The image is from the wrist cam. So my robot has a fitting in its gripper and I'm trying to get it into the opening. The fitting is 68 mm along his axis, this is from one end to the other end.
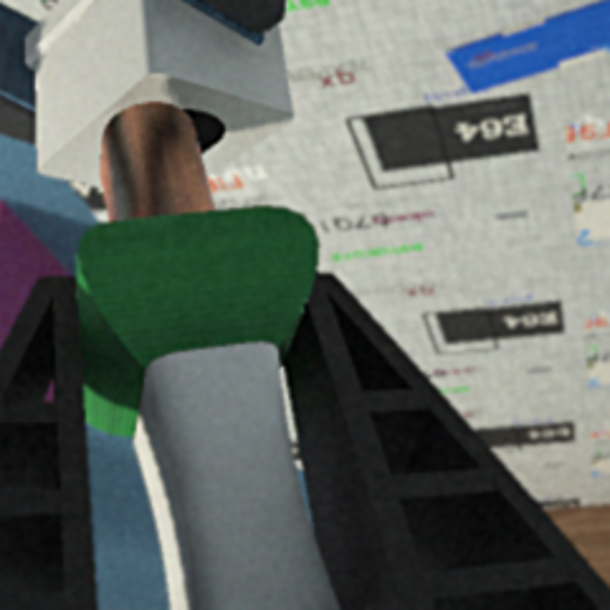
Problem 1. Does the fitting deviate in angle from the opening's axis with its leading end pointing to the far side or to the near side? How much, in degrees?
10.1 deg to the far side
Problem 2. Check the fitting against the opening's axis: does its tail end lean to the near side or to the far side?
near side
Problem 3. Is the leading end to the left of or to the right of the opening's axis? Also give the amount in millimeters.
2.4 mm left
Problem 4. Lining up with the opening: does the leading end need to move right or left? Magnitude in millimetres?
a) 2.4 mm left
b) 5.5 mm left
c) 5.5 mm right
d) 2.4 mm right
d
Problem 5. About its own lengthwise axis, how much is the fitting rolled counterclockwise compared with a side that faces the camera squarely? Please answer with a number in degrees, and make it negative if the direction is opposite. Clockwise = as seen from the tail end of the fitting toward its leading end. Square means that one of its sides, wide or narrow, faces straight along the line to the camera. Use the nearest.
-12.0
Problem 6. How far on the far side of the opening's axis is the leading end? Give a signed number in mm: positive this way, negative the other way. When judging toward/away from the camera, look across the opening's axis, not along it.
-8.5
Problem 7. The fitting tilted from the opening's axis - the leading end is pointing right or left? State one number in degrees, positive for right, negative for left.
-7.3
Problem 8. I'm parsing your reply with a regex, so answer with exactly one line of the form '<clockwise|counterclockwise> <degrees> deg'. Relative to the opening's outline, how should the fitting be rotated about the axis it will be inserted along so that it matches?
clockwise 28.2 deg
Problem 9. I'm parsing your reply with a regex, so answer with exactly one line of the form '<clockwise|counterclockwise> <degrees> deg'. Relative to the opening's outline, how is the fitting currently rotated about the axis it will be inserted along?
counterclockwise 28.2 deg
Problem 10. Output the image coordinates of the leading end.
[144, 147]
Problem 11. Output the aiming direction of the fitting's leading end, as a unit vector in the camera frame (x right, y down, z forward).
[-0.13, -0.82, 0.56]
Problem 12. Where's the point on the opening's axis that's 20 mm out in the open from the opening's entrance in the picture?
[172, 275]
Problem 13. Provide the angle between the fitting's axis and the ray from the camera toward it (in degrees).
52.3
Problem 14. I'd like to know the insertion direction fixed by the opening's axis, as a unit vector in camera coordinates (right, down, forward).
[-0.02, -0.92, 0.40]
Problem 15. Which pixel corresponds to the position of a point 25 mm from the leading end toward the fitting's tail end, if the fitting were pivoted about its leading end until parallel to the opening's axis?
[156, 324]
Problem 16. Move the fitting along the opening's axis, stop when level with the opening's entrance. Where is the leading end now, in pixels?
[142, 116]
